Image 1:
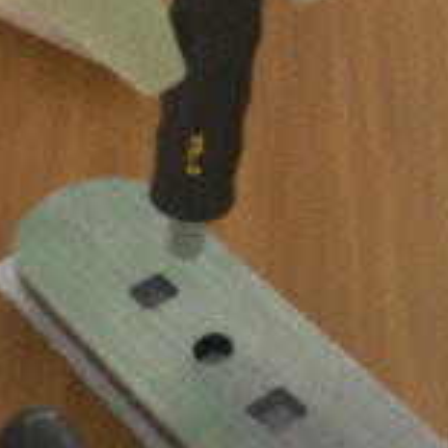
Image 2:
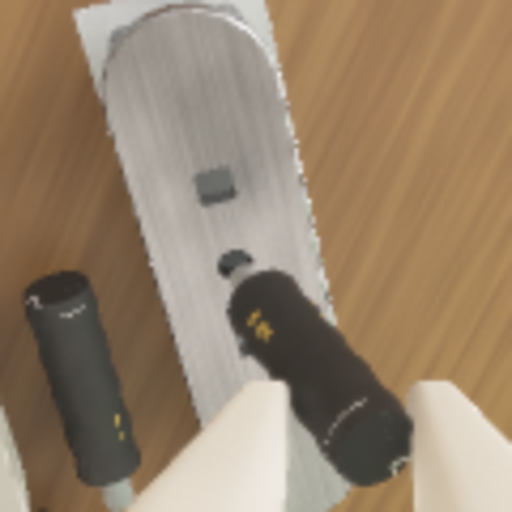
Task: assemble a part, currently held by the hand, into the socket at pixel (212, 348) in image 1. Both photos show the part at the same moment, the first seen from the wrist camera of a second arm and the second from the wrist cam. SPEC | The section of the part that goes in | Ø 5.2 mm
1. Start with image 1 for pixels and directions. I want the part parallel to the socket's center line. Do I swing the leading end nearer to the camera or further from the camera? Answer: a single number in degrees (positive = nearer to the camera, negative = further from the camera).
-5

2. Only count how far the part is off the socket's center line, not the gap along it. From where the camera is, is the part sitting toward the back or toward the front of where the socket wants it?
back

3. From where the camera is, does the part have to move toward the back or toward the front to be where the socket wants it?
front

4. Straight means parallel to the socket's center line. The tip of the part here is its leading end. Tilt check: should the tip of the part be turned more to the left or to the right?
right

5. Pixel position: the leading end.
[184, 248]

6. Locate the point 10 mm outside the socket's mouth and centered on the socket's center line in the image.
[205, 299]

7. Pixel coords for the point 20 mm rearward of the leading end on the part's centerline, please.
[201, 122]

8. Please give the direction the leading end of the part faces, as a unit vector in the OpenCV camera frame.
[-0.06, 0.68, 0.73]

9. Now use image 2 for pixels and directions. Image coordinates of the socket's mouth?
[235, 265]

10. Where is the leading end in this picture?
[244, 278]

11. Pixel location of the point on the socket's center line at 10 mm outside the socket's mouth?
[241, 295]

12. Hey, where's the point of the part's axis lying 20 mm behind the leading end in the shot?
[294, 343]

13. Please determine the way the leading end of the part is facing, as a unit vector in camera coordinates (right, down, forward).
[-0.42, -0.39, 0.82]

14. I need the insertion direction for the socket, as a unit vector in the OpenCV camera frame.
[-0.19, -0.43, 0.88]

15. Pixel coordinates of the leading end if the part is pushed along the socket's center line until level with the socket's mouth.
[234, 234]

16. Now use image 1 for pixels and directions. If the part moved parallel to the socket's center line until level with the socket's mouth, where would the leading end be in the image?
[196, 322]
